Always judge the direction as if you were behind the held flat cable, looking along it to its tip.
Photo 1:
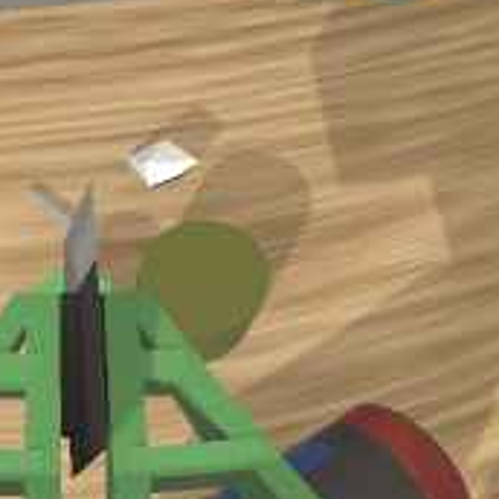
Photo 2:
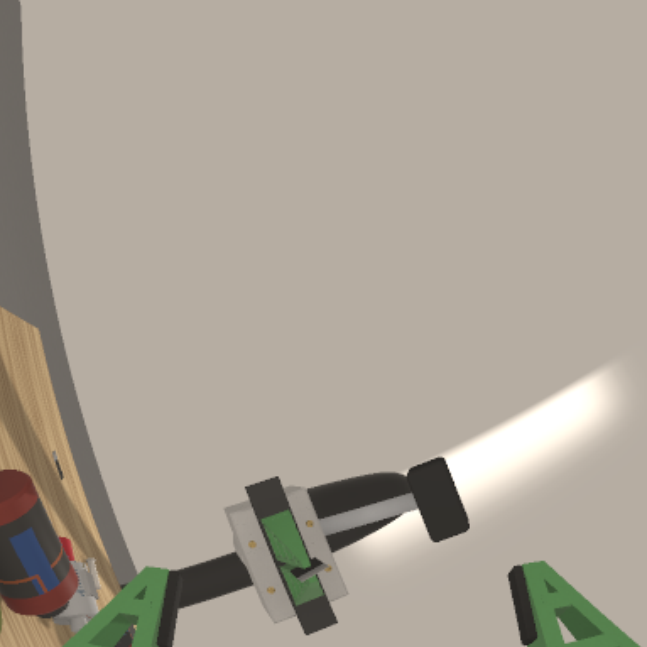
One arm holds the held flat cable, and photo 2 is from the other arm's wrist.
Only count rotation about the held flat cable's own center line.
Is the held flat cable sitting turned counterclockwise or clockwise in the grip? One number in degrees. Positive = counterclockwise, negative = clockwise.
-9

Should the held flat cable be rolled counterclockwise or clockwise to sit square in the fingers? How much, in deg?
9° counterclockwise
